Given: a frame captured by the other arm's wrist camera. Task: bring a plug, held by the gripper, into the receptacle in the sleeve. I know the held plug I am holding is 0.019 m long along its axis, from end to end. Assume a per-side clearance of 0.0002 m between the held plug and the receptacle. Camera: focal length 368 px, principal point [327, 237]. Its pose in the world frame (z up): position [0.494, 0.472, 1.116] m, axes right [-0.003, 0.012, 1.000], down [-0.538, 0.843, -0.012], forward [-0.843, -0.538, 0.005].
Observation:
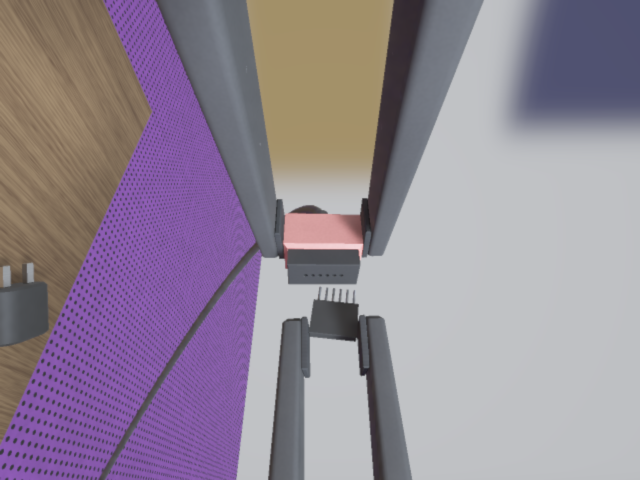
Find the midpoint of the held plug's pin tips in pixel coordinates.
[337, 289]

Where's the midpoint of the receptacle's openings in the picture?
[323, 275]

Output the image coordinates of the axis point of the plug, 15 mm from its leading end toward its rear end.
[333, 326]

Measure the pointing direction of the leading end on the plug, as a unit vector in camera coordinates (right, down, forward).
[0.11, -0.76, 0.64]

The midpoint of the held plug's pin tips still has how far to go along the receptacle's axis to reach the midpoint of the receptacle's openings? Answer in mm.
1.1 mm

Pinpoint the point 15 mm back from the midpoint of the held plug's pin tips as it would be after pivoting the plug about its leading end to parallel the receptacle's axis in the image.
[339, 326]

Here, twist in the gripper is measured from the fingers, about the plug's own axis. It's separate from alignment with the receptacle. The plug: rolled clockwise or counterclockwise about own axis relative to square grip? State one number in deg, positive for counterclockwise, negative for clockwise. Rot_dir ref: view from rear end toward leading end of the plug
-2

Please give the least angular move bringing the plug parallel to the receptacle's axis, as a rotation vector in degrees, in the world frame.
[8, -1, 0]

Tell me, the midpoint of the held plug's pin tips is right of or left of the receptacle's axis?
Right

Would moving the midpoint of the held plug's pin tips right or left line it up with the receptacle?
Left

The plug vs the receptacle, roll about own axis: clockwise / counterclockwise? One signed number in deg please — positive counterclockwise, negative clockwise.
+2

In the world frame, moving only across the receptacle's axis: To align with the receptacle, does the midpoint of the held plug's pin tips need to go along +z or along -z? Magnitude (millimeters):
-z, 5.2 mm

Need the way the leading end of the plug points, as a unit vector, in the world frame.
[-0.13, -0.98, 0.12]

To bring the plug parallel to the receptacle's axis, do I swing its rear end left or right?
Right

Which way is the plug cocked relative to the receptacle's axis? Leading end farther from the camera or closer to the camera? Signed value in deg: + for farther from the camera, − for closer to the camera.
+1

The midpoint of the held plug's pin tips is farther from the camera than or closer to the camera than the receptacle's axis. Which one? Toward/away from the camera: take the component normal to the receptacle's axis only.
Farther

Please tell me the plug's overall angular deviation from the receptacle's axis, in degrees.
8°
